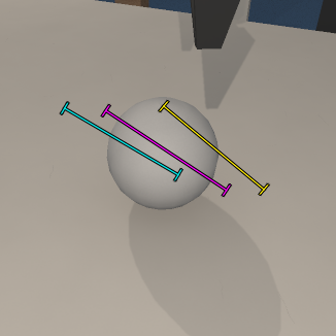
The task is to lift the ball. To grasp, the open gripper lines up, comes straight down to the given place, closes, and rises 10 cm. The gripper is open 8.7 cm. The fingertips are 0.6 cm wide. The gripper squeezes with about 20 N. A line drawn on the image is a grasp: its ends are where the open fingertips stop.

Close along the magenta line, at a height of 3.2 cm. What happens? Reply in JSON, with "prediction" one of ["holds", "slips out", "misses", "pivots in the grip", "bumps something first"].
{"prediction": "holds"}
